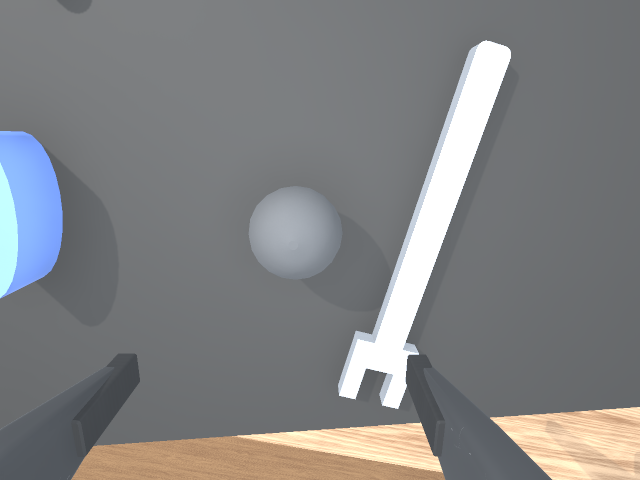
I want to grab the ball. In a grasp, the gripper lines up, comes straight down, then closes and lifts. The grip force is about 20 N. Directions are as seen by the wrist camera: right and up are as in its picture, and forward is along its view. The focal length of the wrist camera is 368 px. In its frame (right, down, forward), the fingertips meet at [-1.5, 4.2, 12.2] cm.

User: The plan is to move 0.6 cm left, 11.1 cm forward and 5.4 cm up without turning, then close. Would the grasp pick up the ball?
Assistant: Yes
